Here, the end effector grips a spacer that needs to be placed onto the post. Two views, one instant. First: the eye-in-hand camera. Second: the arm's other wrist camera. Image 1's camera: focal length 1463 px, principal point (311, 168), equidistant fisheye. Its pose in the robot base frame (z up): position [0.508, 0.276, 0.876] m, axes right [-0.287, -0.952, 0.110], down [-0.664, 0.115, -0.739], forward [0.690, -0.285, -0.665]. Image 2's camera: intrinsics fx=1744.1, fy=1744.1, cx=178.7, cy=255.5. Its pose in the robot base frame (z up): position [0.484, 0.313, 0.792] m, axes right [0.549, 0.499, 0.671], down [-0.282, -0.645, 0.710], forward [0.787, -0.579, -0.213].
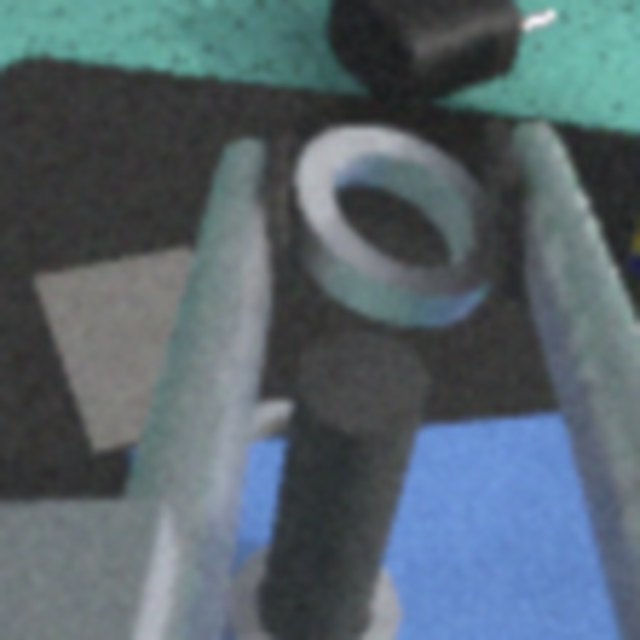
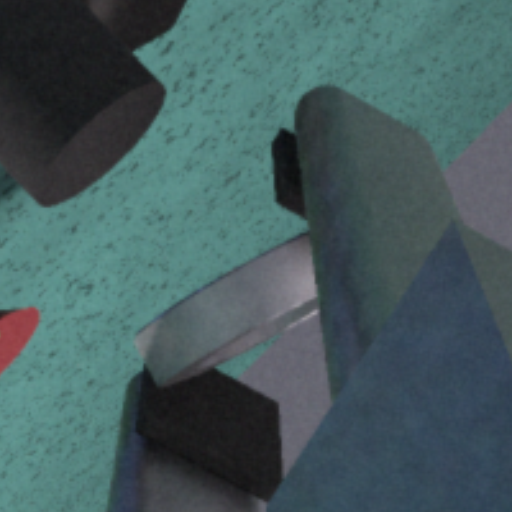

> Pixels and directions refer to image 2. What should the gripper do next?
Tilt the spacer's tail end 15° right and 4° towards the camera, pivoting on its leading end. Move the spacer 1.6 mm left and 5.7 mm towards the camera. Then push it straight on.

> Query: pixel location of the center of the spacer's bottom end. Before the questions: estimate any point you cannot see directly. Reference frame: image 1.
(384, 240)

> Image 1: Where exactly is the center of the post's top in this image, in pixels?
(362, 380)

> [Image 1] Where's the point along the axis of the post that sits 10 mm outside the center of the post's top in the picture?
(375, 322)

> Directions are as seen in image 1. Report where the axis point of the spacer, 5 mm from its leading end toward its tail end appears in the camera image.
(403, 209)

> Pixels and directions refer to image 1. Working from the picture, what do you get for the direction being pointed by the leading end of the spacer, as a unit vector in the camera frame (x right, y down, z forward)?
[-0.37, 0.68, 0.63]

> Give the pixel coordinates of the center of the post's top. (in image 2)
(101, 145)

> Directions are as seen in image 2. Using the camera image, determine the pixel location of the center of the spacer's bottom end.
(250, 275)

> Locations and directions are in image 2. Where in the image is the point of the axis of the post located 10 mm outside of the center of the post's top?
(176, 224)

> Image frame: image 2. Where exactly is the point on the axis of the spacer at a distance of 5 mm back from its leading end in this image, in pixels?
(277, 324)

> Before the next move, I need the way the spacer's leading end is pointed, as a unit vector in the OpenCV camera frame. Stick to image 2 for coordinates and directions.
[-0.47, -0.87, 0.13]

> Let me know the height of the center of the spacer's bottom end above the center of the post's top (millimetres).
16.9 mm

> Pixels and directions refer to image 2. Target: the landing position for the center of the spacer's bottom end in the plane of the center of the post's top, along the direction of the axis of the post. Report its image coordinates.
(127, 146)

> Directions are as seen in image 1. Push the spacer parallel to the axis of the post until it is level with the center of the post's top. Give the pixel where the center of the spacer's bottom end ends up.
(363, 341)
